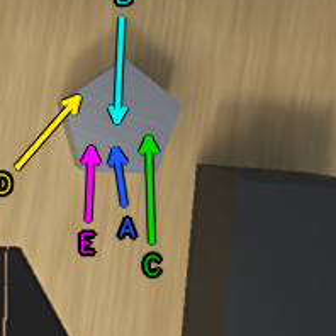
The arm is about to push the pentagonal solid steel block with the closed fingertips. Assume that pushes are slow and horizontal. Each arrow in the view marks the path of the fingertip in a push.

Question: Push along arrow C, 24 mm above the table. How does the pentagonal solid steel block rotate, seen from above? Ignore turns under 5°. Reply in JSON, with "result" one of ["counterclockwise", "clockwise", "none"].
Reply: {"result": "counterclockwise"}
